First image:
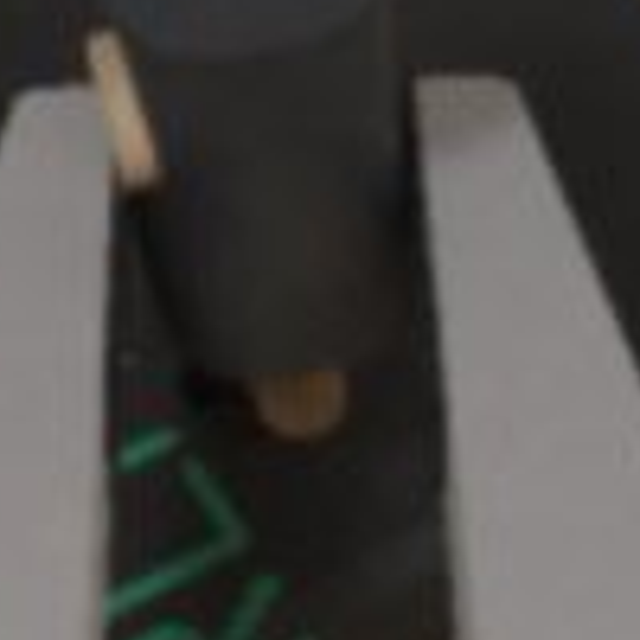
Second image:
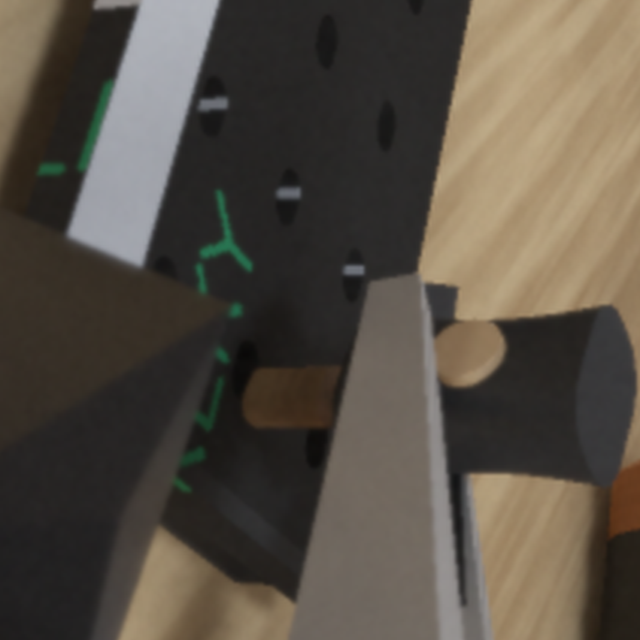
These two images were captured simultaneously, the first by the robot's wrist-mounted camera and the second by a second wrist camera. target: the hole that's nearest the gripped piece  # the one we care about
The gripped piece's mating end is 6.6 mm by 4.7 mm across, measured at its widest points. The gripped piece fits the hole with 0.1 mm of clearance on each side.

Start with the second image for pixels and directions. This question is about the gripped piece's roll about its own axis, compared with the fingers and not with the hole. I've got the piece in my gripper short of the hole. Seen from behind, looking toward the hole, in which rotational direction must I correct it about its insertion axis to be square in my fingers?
Clockwise
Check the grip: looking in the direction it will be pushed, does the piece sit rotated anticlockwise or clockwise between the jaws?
It sits rotated anticlockwise between the jaws.
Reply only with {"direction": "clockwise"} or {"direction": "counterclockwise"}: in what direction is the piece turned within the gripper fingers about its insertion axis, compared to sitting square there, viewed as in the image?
{"direction": "counterclockwise"}
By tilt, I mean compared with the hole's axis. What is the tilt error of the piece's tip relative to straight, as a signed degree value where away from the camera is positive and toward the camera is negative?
+2.4°
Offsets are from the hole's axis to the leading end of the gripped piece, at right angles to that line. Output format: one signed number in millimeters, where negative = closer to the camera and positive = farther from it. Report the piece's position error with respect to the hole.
2.1
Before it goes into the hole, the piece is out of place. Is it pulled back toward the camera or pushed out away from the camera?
Pushed out
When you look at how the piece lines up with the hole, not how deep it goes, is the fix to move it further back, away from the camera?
No
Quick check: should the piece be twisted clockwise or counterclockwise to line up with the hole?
counterclockwise
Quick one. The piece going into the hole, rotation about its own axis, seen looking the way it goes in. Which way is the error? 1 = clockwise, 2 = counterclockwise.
1
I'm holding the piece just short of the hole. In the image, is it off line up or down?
down
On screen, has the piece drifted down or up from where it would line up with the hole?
Down
